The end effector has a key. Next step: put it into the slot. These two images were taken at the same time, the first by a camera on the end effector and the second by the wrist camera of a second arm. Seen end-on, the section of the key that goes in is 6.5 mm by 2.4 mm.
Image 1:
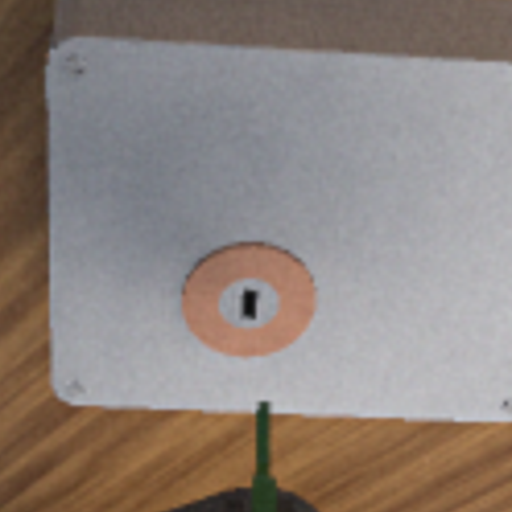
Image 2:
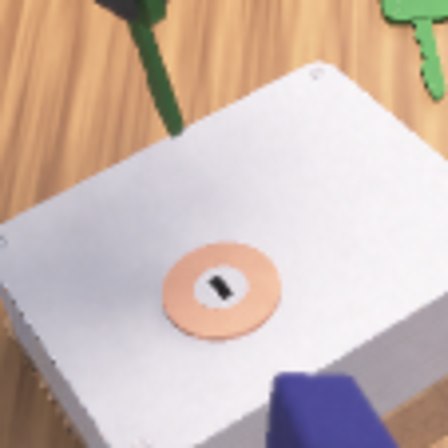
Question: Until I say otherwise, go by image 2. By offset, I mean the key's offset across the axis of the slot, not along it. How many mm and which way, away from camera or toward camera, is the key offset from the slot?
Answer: 7 mm away from the camera.

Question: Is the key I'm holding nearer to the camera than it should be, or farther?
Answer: It's farther than it should be.

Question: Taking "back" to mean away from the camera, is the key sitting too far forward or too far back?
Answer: too far back

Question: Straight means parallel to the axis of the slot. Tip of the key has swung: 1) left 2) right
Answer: 2

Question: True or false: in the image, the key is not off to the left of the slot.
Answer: False

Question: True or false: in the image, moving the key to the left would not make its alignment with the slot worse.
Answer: False
